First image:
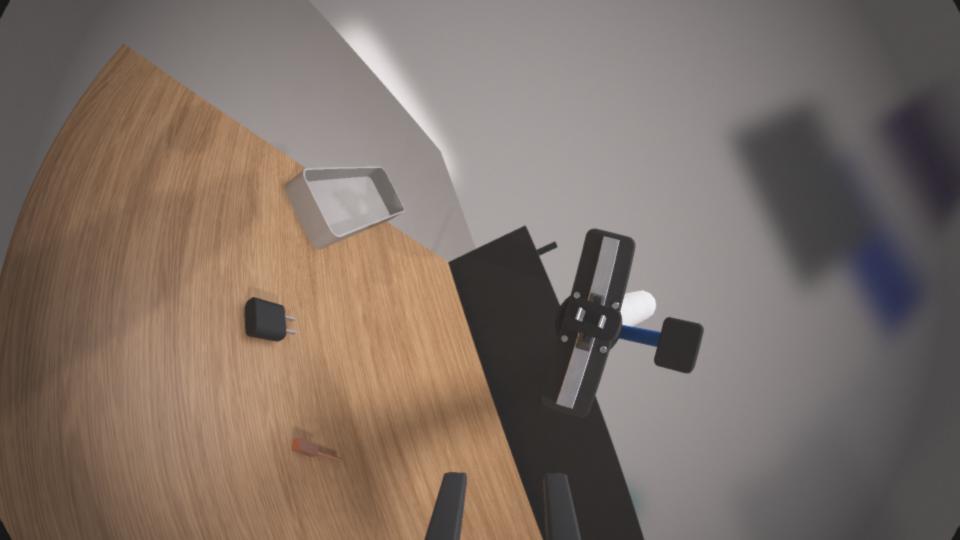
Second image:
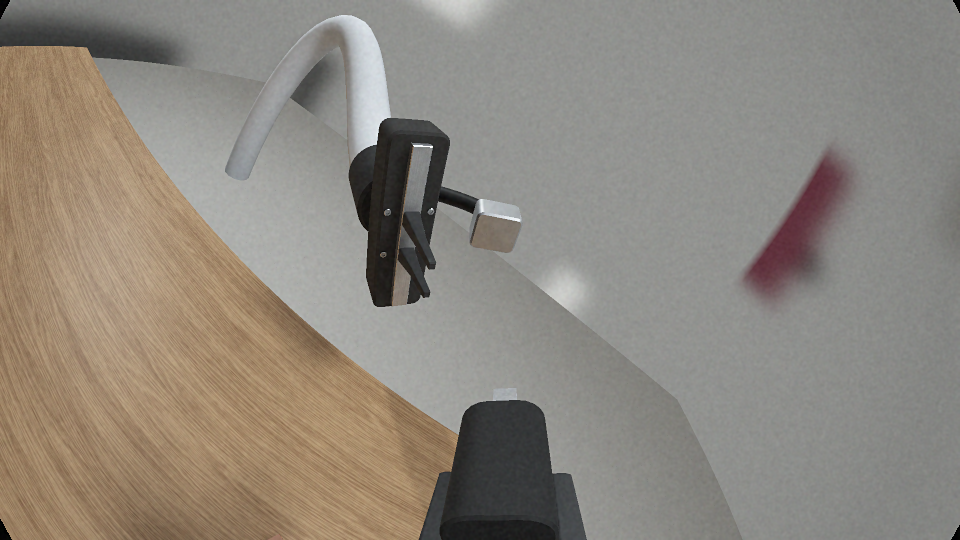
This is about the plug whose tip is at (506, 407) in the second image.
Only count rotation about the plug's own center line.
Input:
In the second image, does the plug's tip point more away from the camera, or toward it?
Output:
away
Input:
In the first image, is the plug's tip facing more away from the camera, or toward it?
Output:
toward
